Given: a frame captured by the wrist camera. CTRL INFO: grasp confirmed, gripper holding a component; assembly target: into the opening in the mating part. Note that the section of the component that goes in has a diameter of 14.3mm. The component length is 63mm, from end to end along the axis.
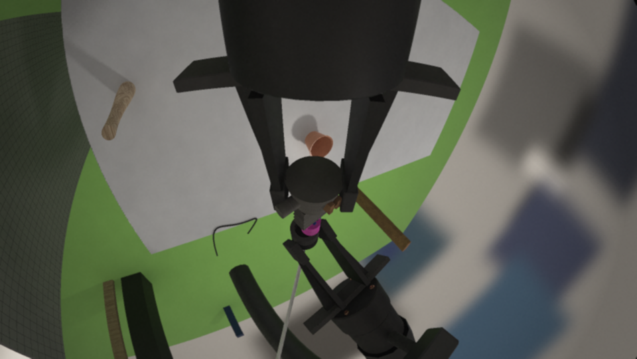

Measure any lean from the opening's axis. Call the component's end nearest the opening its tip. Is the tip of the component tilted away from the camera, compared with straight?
No
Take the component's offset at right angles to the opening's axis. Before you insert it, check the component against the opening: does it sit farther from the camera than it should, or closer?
Closer
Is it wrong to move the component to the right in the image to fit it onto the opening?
Yes
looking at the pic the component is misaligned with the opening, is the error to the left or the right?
to the right
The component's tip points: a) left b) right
a
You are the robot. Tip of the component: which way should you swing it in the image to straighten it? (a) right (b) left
a
